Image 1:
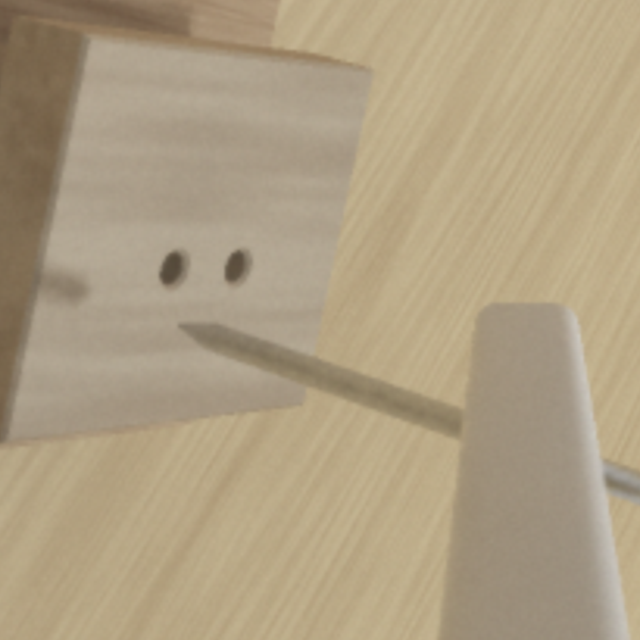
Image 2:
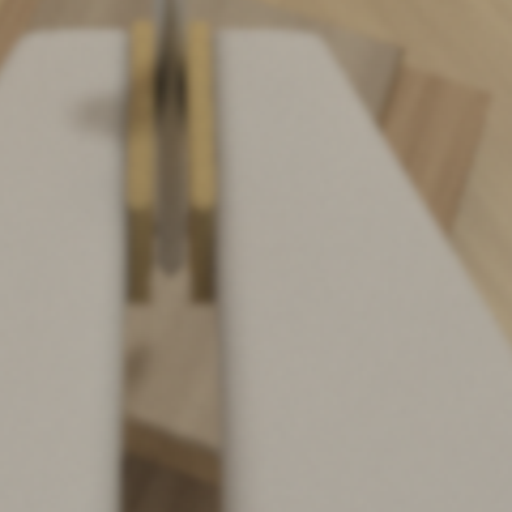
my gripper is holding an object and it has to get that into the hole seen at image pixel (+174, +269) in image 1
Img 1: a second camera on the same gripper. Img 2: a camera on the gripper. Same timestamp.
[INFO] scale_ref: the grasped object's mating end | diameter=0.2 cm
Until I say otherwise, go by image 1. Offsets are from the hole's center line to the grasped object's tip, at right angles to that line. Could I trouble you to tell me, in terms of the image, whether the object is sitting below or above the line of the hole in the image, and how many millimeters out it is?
Below, 3.7 mm
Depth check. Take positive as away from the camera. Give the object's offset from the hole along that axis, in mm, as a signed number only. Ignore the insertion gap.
-5.4
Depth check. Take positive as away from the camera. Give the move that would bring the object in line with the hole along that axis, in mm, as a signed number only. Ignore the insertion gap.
+5.4
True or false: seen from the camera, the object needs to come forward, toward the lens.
False
